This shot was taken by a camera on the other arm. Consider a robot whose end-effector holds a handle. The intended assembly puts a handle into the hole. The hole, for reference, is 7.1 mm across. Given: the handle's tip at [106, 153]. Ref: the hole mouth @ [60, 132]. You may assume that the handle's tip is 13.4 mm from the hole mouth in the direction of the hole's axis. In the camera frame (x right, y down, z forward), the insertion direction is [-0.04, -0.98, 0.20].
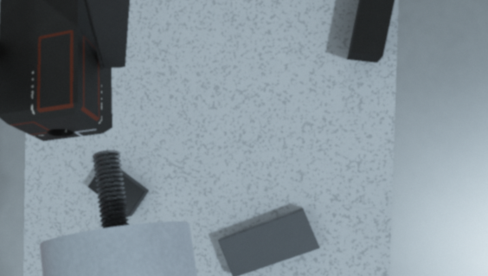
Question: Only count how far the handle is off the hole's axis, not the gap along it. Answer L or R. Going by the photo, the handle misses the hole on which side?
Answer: R
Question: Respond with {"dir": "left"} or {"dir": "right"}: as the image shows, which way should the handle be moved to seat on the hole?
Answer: {"dir": "left"}
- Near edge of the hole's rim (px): [59, 128]
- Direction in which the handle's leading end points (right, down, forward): [-0.14, -0.97, 0.21]
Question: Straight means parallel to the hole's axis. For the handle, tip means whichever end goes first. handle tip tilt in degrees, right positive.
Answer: -6
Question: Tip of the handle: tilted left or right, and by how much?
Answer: Left by 6°
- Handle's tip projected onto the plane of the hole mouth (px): [105, 93]
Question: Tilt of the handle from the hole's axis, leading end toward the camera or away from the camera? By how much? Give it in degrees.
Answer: Away, 2°
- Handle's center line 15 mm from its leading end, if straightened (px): [107, 225]
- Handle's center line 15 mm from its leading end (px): [114, 224]
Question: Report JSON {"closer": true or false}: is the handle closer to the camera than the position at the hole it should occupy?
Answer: {"closer": true}
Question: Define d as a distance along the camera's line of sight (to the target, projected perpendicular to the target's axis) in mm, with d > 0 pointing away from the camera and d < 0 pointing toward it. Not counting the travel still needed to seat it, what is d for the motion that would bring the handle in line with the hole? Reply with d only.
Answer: 29
